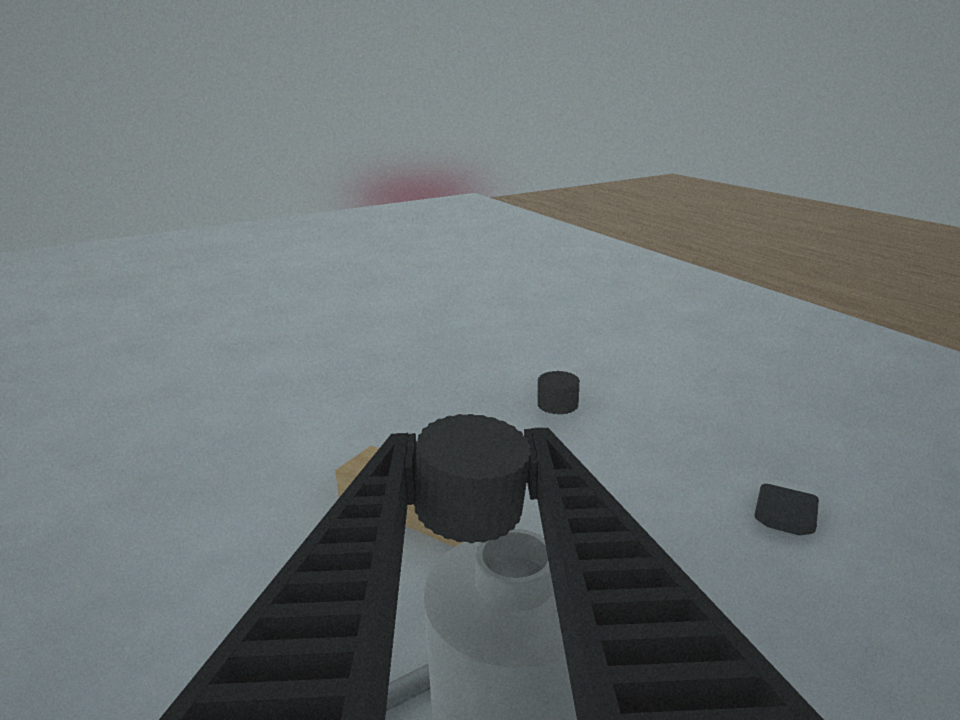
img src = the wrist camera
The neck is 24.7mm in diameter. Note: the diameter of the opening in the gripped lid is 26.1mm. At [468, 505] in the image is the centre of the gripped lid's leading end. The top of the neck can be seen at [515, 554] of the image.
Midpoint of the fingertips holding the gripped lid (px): [470, 448]
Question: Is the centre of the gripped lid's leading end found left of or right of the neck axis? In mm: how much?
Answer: Left, 13.7 mm
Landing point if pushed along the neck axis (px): [470, 564]
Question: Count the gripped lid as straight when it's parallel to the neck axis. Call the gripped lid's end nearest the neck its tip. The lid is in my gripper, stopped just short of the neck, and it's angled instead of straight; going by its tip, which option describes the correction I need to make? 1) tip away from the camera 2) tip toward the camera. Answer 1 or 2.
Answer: 2
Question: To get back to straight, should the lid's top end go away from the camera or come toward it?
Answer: Away
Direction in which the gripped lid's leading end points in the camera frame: [-0.09, 0.89, 0.45]
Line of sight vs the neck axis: 48.7 degrees
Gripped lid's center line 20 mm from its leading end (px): [473, 446]
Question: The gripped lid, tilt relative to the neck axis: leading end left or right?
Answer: Left
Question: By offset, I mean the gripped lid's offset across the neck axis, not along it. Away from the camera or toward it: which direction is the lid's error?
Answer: Toward the camera.
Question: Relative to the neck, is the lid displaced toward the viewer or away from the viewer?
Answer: Toward the viewer
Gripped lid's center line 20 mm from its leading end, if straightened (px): [466, 445]
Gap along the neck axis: 22.0 mm
